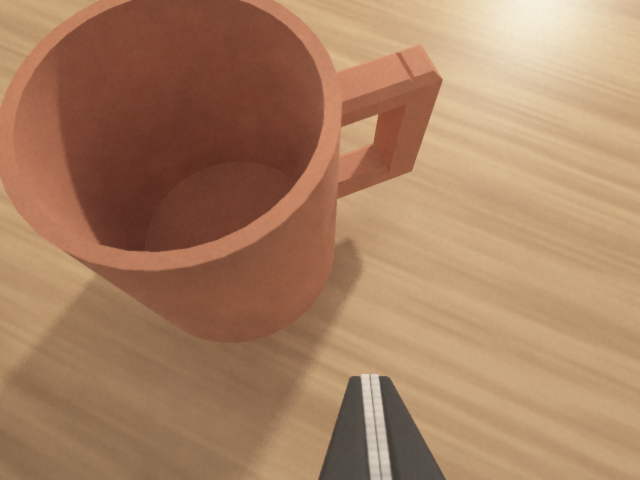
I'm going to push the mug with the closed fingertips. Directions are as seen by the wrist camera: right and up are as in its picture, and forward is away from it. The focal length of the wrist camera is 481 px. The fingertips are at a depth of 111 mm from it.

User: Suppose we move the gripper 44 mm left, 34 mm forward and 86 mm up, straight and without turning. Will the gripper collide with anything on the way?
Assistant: Yes
